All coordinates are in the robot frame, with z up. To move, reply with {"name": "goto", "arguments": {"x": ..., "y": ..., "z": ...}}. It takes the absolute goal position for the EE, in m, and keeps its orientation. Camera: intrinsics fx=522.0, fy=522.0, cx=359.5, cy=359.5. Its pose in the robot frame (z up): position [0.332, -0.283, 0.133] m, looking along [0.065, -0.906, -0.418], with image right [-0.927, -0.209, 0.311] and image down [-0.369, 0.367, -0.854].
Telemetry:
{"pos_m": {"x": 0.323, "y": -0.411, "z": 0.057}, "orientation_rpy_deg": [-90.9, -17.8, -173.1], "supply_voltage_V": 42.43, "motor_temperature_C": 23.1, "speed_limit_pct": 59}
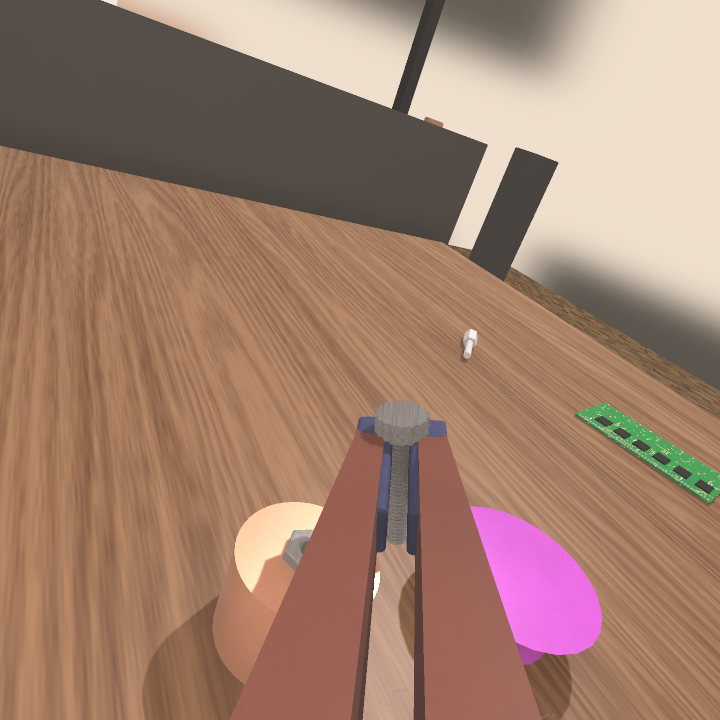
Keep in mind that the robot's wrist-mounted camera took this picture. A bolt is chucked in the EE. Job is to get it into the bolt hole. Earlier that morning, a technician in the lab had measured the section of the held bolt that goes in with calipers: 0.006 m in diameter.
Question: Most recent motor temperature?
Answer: 23.1 C
